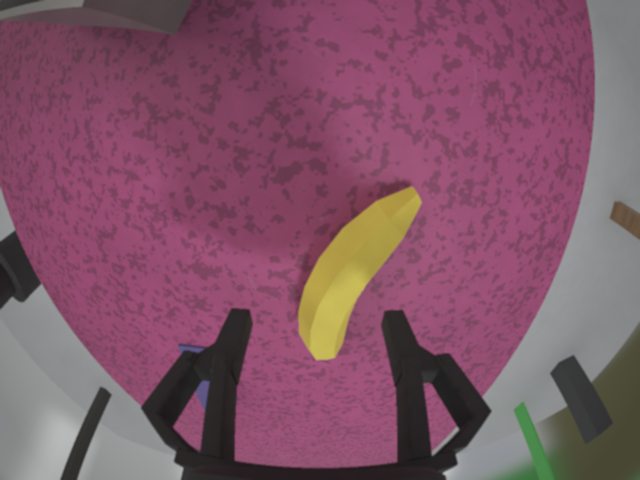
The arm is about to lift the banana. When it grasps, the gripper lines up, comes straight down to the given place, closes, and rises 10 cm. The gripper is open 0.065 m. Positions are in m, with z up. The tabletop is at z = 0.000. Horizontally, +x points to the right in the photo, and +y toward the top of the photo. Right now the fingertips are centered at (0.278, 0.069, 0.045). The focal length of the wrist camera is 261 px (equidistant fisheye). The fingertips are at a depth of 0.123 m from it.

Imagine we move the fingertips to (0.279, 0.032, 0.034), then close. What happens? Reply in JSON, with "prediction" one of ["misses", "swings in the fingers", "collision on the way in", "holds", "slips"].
{"prediction": "misses"}

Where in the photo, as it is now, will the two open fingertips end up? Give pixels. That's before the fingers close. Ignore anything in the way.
(266, 344) and (370, 345)

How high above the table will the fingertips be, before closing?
0.034 m

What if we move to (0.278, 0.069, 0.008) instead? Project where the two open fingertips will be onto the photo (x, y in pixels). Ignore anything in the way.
(264, 273) and (370, 274)

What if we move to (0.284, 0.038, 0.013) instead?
(277, 315) and (374, 315)

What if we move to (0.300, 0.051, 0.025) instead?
(299, 314) and (405, 313)

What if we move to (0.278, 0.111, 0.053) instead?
(231, 255) and (401, 257)

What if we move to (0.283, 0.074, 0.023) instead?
(266, 282) and (384, 283)

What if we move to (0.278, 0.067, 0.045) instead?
(252, 319) and (381, 321)

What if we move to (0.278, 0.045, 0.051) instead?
(257, 354) and (377, 355)
